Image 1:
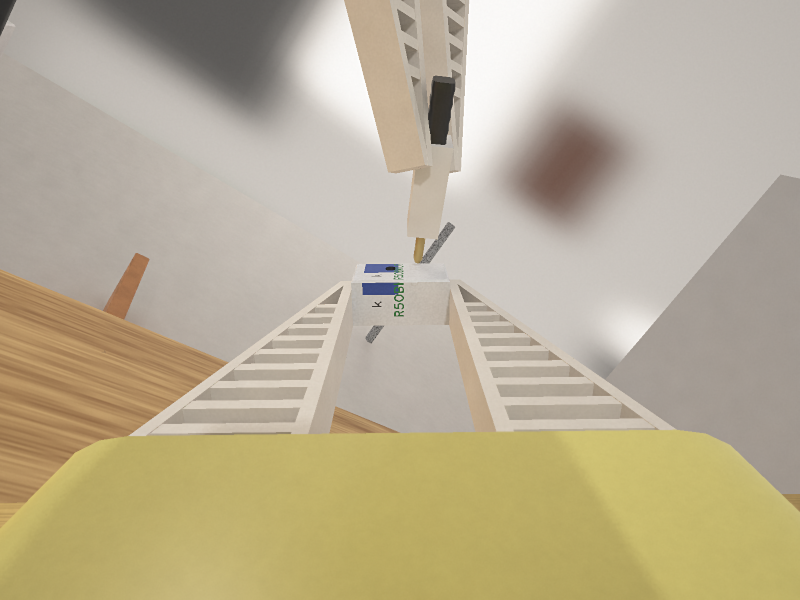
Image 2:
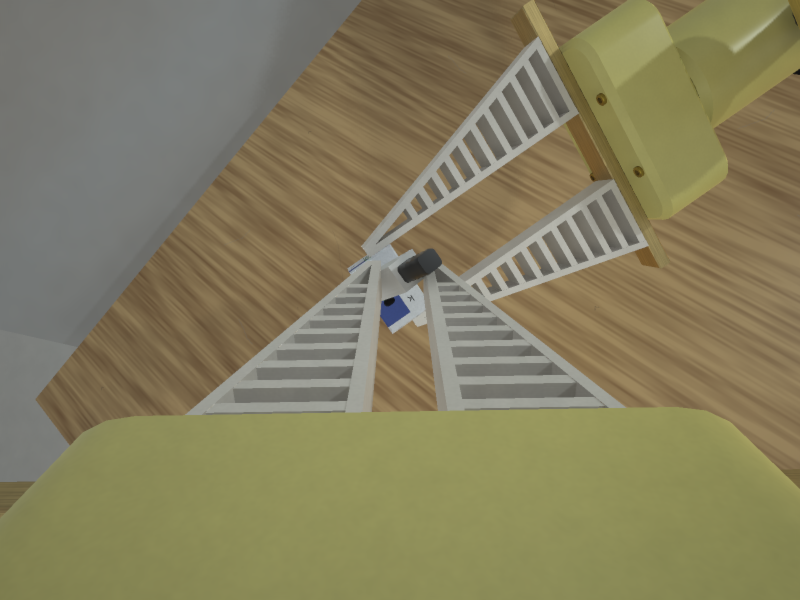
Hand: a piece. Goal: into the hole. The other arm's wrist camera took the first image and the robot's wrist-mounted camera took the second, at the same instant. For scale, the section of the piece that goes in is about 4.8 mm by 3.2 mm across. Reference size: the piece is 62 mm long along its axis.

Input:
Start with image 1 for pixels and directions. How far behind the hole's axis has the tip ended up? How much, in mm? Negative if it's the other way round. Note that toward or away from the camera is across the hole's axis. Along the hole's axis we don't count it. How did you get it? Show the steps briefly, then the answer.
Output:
Image 1: tip at (417, 260), hole at (390, 268)
Image 2: tip at (370, 288), hole at (389, 301)
Let g be the gap along the axis, d the offset away from image 1's camera, and s the offset to the right in image 1
s ≈ 9.6 mm
In image 1 it looks 2.6 mm out along the axis: 0.96 g + 0.28 d - 0.01 s = 2.6
In image 2 it looks -2.6 mm across the axis (right is positive): -1.0 d + 0.06 s = -2.6
Solving: g = 1.9 mm, d = 3.2 mm
Answer: 3.2
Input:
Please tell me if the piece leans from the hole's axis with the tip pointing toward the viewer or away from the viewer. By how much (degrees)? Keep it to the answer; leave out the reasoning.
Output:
18 degrees away
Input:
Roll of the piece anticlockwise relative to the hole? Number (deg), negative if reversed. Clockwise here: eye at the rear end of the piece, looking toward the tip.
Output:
0
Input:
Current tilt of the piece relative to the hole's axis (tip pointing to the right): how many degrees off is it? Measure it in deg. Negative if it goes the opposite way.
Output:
-7
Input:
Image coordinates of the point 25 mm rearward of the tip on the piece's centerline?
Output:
(426, 197)
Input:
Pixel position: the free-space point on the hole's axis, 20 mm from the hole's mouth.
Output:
(389, 212)
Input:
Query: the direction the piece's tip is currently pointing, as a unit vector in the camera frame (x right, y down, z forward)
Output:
[-0.10, 0.78, 0.62]
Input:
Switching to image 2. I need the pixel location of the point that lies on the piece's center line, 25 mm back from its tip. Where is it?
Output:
(390, 279)
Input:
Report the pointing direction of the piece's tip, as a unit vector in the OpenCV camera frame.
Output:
[-0.34, 0.11, 0.93]
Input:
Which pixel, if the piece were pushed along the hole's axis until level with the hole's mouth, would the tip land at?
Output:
(370, 287)
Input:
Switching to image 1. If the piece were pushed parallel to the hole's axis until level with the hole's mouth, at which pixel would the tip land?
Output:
(417, 265)
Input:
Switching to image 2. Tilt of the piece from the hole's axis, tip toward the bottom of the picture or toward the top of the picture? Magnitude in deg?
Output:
16 degrees down
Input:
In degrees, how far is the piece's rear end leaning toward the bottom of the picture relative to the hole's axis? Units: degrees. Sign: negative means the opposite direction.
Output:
-16
